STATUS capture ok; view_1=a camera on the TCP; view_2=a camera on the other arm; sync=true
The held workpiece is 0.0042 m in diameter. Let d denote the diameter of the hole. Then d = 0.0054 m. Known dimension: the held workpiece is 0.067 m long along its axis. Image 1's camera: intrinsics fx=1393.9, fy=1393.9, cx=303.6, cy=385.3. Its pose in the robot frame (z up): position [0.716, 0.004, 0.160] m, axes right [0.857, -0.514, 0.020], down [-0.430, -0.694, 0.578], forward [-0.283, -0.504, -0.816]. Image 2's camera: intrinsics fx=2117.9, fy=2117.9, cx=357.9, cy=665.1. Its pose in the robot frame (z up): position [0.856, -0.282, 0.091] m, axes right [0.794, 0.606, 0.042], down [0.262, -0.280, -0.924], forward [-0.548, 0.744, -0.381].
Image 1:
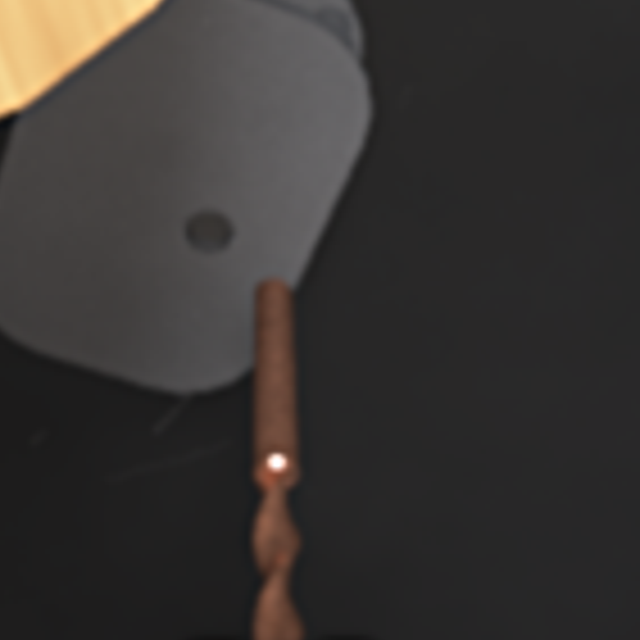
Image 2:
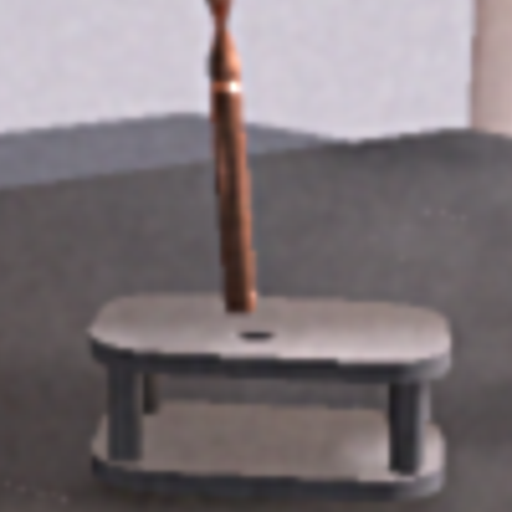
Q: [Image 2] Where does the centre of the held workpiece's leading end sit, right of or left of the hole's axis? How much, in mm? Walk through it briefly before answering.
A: Leading end at (240, 312), hole at (253, 335)
Gap along the axis ≈ 5.1 mm
Pushed straight in, it lands at (239, 349)
Its miss has a component of 14.0 px left
Scale that way ≈ 7.26 px/mm
Offset = 14.0 / 7.26 = 1.9 mm
Final answer: left, 1.9 mm
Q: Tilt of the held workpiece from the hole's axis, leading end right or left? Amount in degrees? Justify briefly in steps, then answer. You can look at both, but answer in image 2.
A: Leading end at (240, 312)
30 mm back along its center line: (225, 85)
If it were straight, that would be at (245, 83)
The difference has a component of 19.9 px left
At about 7.74 px/mm, that's 19.9 / 7.74 = 2.6 mm
Its back end leans asin(2.6 / 30) = 5° that way, so its leading end points right
Final answer: right, 5°
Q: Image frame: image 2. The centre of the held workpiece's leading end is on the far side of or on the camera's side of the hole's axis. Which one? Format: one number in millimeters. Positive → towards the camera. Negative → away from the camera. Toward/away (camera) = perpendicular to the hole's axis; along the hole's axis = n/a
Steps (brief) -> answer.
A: Image 2: leading end at (240, 312), hole at (253, 335)
Image 1: leading end at (273, 290), hole at (209, 233)
Let g be the gap along the axis, d the offset away from image 2's camera, and s the offset to the right in image 2
s ≈ -1.9 mm
In image 2 it looks 3.0 mm out along the axis: 0.97 g + 0.24 d = 3.0
In image 1 it looks 7.7 mm across the axis (right is positive): -0.97 d + 0.23 s = 7.7
Solving: g = 5.2 mm, d = -8.4 mm
Final answer: +8.4
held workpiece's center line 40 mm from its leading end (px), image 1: (277, 553)
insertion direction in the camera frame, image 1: [-0.02, -0.58, 0.82]
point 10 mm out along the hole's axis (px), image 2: (255, 263)
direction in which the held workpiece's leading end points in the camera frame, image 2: [0.04, 0.91, 0.42]
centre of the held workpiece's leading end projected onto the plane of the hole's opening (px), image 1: (273, 267)
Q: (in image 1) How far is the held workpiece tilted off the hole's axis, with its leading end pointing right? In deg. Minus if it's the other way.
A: -1
